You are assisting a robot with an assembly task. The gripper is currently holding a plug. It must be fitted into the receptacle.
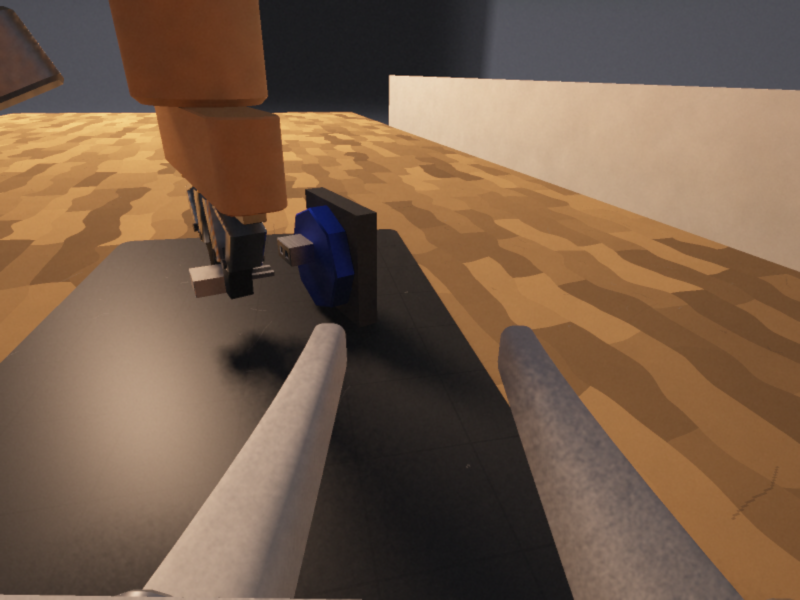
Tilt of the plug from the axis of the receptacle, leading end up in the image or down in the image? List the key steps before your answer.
Leading end at (271, 270)
30 mm back along its center line: (212, 279)
If it were straight, that would be at (213, 282)
The difference has a component of 2.7 px up in the image
At about 2.0 px/mm, that's 2.7 / 2.0 = 1.4 mm
Its tail end leans asin(1.4 / 30) = 3° that way, so its leading end points down in the image
Answer: Down
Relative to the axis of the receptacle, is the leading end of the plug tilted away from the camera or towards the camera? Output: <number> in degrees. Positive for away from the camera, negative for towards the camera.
-4
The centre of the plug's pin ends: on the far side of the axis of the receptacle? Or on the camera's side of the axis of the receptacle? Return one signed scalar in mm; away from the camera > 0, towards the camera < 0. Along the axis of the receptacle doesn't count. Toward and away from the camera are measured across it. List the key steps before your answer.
Leading end at (271, 270), receptacle at (283, 252)
Gap along the axis ≈ 7.7 mm
Pushed straight in, it lands at (285, 267)
Its miss has a component of 1.6 px away from the camera
Scale that way ≈ 0.56 px/mm
Offset = 1.6 / 0.56 = 2.9 mm
Answer: 2.9
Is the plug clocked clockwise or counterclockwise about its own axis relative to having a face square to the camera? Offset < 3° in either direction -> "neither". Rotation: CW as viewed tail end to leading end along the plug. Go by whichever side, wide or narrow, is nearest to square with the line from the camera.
Clockwise
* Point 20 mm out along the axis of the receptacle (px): (246, 259)
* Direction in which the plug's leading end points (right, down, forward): [0.87, -0.19, 0.46]
